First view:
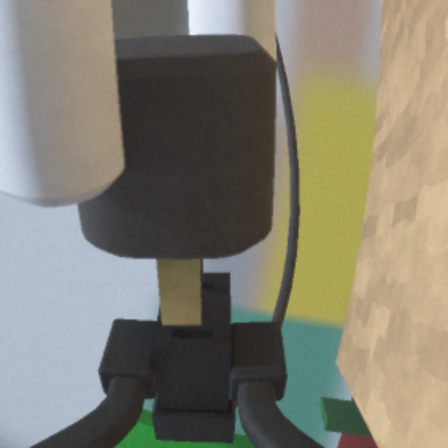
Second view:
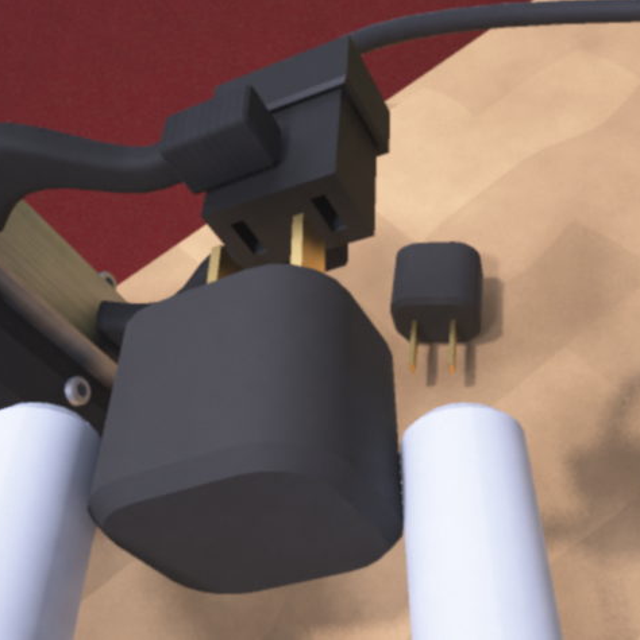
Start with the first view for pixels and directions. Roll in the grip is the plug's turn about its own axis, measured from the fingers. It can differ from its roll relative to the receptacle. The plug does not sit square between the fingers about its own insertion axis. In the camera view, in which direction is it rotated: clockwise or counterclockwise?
Counterclockwise
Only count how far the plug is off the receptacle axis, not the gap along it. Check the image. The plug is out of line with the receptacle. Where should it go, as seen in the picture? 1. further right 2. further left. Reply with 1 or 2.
1
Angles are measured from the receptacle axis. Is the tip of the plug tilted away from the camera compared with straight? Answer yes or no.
no
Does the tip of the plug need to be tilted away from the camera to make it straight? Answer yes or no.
yes
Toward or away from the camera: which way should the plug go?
Away from the camera
